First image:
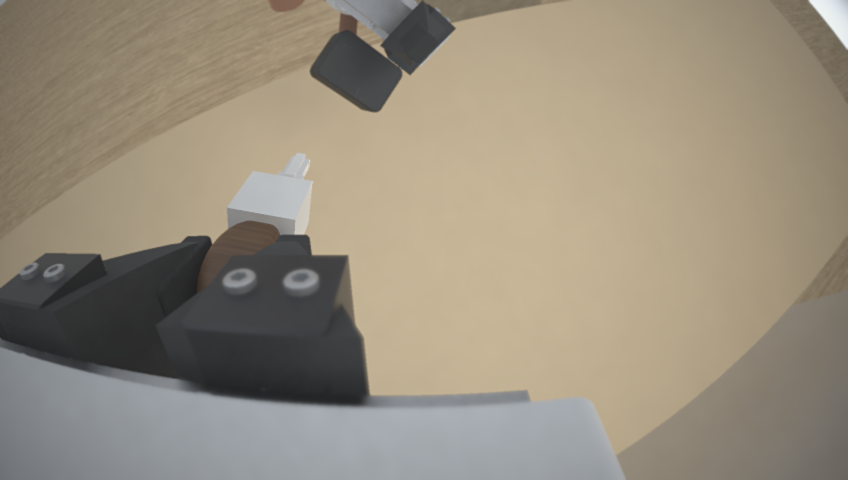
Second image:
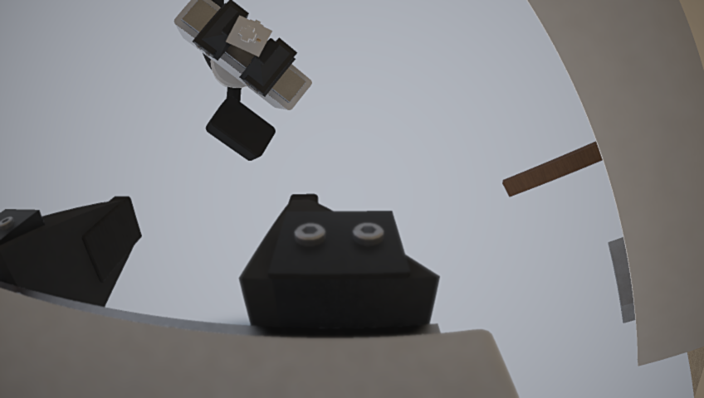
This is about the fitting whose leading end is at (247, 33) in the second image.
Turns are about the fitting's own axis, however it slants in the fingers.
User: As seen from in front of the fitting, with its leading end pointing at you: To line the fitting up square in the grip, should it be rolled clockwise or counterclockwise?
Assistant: Clockwise
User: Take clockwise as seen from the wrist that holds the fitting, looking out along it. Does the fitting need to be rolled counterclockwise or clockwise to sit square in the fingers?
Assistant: Counterclockwise
